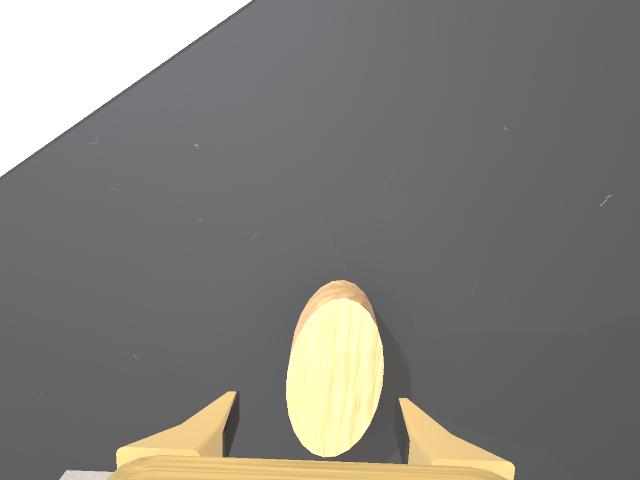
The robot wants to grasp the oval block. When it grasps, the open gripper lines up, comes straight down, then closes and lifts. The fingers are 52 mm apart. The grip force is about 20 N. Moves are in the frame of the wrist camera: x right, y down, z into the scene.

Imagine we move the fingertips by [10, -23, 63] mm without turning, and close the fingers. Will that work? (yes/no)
yes

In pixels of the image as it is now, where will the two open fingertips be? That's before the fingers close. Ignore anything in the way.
[283, 309] and [396, 313]

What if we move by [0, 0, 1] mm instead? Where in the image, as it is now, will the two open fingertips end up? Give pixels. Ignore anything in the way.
[239, 405] and [394, 410]

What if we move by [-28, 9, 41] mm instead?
[188, 395] and [313, 399]

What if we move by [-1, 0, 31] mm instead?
[249, 379] and [380, 384]

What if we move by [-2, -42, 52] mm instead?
[252, 271] and [371, 275]

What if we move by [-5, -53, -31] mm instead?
[204, 248] and [395, 254]

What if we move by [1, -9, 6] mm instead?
[243, 374] and [393, 379]
